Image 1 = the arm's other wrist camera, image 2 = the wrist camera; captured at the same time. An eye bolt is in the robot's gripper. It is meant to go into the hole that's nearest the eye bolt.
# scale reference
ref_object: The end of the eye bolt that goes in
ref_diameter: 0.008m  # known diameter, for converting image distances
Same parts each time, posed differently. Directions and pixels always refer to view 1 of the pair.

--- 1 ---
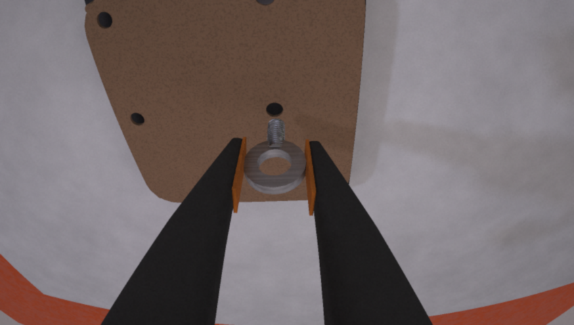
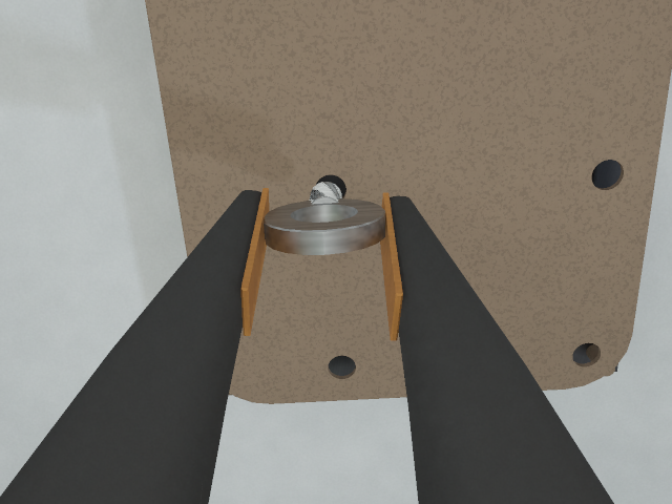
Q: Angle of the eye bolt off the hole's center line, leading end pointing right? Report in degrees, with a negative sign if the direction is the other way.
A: 0

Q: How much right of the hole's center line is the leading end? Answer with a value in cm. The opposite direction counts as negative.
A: 0.12

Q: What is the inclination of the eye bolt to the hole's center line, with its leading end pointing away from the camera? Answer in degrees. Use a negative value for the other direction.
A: -6

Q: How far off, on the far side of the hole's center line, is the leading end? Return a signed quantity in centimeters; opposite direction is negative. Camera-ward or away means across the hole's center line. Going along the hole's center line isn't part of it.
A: 0.15
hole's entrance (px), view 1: (274, 109)
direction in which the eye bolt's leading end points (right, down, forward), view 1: [0.01, -0.75, 0.66]

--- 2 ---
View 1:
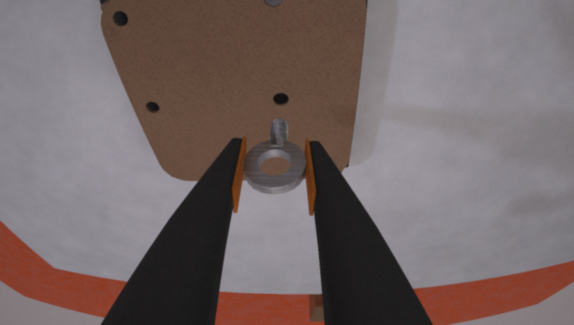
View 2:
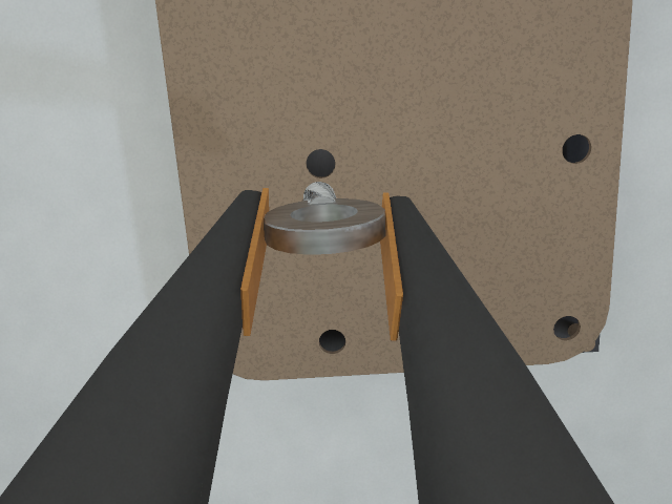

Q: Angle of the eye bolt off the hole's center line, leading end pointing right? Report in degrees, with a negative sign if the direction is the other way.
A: 4

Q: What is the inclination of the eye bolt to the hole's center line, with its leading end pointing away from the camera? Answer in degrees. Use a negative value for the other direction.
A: 0

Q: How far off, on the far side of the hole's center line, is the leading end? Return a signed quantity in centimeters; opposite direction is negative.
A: -0.39
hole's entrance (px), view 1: (280, 99)
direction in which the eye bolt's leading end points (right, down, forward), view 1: [0.08, -0.75, 0.66]
